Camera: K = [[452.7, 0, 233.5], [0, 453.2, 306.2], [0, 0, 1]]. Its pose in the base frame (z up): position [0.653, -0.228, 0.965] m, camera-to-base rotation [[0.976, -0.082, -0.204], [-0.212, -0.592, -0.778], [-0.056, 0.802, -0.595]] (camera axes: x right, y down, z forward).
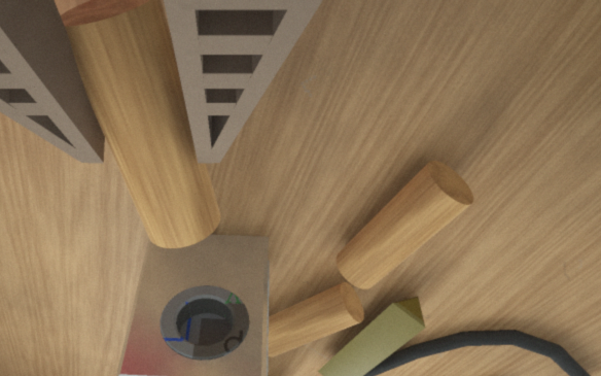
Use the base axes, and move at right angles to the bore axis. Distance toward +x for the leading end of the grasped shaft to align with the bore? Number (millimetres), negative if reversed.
2.2
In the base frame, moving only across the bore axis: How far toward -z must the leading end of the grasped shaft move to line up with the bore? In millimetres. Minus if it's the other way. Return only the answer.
2.5
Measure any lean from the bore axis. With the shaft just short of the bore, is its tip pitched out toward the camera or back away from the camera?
Out toward the camera
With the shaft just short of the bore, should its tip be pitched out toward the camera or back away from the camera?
Back away from the camera
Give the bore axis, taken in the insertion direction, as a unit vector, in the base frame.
[-0.21, -0.98, 0.00]
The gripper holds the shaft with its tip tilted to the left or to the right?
The tip is tilted to the right.
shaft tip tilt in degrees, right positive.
11
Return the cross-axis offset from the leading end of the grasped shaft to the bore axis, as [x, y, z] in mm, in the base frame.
[2.2, -0.5, -2.5]
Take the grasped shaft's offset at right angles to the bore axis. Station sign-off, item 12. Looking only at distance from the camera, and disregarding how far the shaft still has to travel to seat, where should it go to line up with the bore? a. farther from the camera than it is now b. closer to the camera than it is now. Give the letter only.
a
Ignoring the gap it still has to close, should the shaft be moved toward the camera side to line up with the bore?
No
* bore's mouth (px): (204, 319)
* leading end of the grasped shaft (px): (183, 223)
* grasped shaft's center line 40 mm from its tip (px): (112, 21)
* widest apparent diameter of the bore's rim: 57 px
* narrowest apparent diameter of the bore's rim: 47 px
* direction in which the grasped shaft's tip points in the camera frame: [0.20, 0.67, 0.71]
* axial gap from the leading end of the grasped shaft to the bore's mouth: 40.4 mm
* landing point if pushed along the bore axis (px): (196, 325)
